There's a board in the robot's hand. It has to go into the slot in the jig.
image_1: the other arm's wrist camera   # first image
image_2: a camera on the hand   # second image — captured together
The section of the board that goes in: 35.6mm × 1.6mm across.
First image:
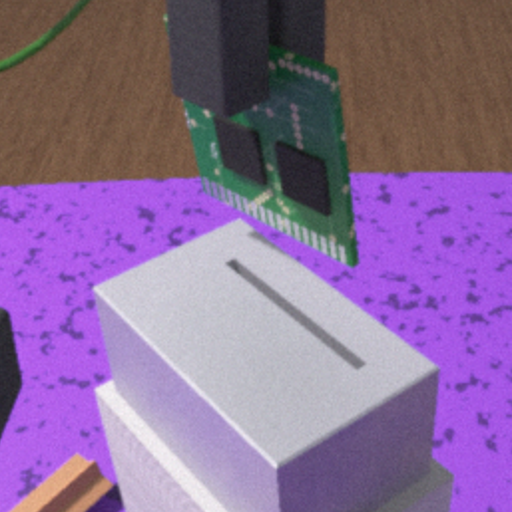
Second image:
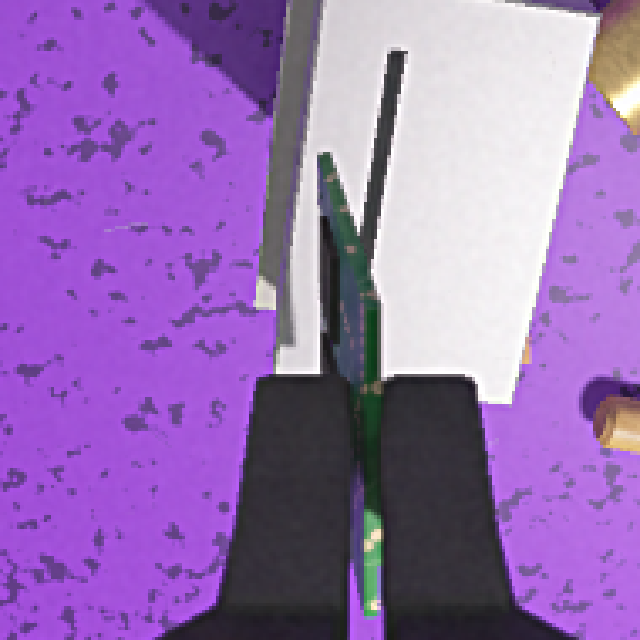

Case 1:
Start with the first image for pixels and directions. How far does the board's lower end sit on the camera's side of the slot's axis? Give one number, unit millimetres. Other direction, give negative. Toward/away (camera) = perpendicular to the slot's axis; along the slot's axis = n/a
-11

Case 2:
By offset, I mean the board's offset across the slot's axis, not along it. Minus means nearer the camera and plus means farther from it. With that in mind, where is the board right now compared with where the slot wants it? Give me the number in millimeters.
+11 mm

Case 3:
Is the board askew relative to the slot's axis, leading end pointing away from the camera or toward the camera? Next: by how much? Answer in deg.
Away, 3.5°

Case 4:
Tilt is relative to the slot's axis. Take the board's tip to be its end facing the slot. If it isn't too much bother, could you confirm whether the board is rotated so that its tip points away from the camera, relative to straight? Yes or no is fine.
Yes

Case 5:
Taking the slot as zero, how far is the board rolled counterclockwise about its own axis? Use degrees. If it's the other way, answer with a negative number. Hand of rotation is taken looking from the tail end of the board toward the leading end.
8.3

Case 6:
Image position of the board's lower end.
(277, 226)

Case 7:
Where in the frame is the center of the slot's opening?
(291, 310)

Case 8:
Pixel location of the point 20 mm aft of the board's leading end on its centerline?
(259, 128)

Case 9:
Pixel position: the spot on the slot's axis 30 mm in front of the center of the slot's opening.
(283, 156)

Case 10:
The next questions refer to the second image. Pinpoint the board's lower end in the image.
(325, 293)

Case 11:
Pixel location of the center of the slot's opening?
(375, 191)

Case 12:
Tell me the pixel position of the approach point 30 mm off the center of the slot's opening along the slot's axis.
(388, 305)

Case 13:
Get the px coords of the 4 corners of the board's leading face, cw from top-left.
(316, 152), (330, 151), (334, 419), (321, 420)

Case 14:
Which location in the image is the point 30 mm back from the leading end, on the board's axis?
(362, 439)

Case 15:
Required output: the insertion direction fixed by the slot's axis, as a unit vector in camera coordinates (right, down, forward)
[-0.04, -0.53, 0.85]

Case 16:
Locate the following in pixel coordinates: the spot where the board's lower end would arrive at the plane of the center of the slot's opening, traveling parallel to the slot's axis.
(325, 257)

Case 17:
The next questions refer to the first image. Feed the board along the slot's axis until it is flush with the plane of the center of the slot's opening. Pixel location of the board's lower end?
(279, 271)
